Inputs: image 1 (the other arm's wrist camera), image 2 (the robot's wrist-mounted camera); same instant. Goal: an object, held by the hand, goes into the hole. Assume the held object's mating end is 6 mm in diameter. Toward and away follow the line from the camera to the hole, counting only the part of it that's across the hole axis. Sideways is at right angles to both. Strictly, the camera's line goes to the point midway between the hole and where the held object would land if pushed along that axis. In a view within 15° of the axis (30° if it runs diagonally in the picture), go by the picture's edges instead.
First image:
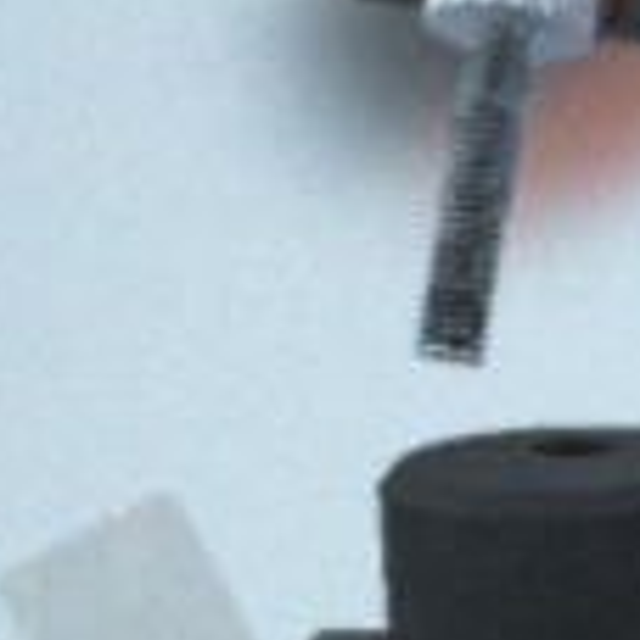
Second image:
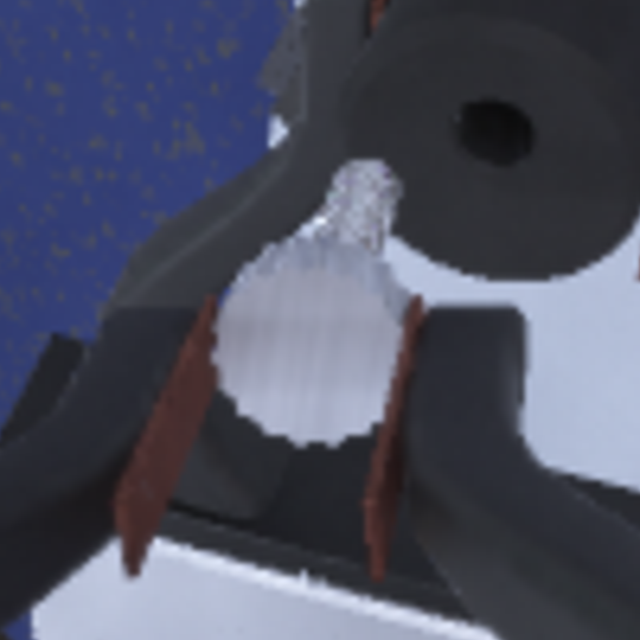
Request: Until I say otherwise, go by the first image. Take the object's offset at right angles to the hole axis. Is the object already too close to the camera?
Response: Yes
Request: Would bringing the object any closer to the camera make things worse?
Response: Yes
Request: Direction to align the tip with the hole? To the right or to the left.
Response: Right
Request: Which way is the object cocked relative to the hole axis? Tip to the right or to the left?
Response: Left
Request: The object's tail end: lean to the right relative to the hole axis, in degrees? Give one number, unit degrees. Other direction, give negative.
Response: 11
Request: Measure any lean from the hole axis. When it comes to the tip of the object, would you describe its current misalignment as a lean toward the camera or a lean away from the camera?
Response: Toward
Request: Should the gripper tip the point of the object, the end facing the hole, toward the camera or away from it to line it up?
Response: Away from it
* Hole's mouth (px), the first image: [574, 446]
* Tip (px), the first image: [448, 359]
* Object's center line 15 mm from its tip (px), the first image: [480, 176]
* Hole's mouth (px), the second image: [494, 136]
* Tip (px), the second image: [366, 189]
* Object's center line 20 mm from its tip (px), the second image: [335, 282]
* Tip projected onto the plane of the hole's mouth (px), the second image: [390, 140]
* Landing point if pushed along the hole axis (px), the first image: [452, 454]
